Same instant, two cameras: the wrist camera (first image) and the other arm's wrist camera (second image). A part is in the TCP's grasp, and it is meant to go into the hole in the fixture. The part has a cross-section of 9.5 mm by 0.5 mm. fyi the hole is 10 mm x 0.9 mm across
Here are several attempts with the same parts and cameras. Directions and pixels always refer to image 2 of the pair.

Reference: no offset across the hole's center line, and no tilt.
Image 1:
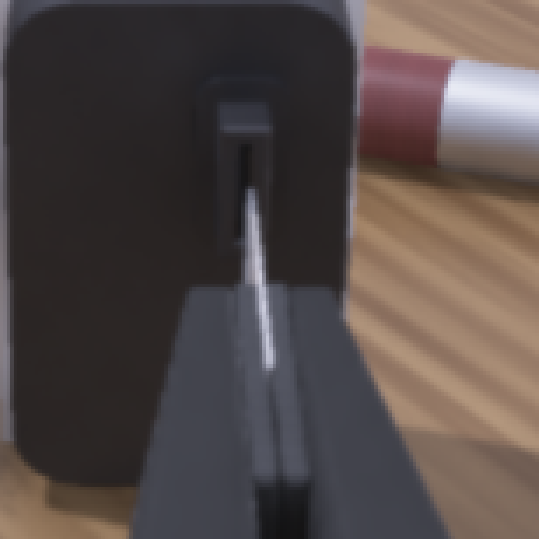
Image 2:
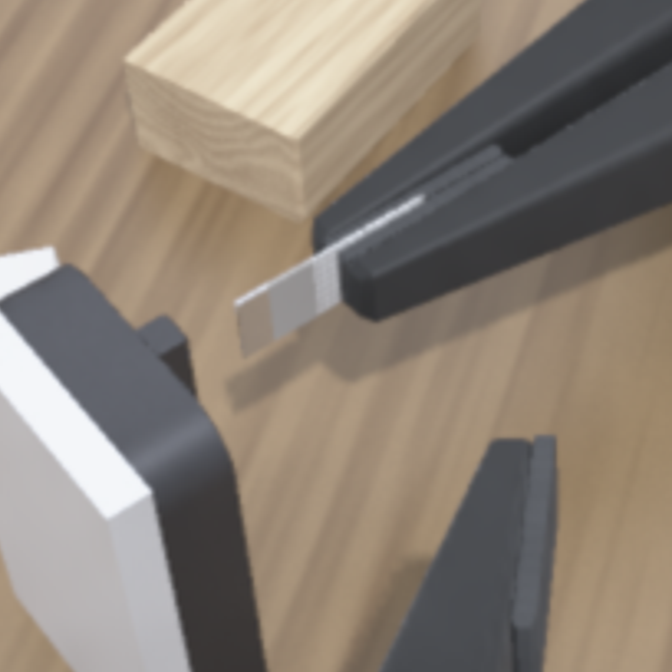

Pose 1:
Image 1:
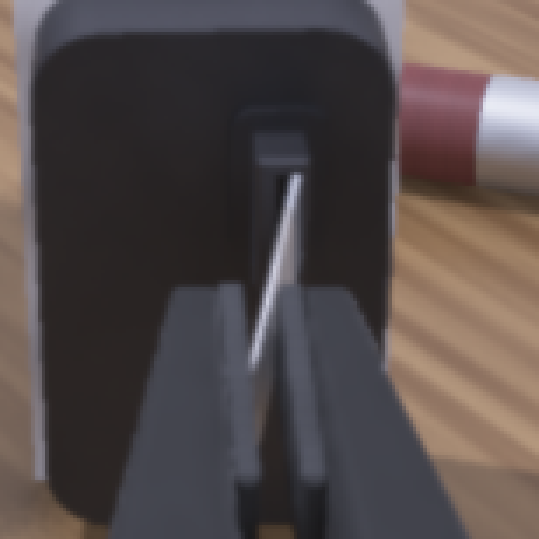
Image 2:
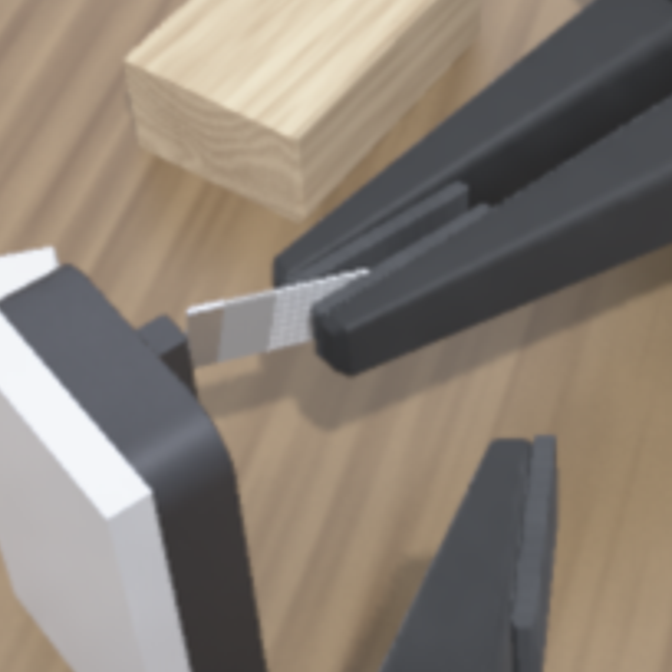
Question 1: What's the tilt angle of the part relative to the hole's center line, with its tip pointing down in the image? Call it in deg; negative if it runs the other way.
-17
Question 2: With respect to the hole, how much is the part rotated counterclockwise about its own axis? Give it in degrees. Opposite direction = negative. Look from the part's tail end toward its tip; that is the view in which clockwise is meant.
2
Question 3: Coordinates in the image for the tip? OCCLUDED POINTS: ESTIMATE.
(184, 340)
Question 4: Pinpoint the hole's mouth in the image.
(184, 363)
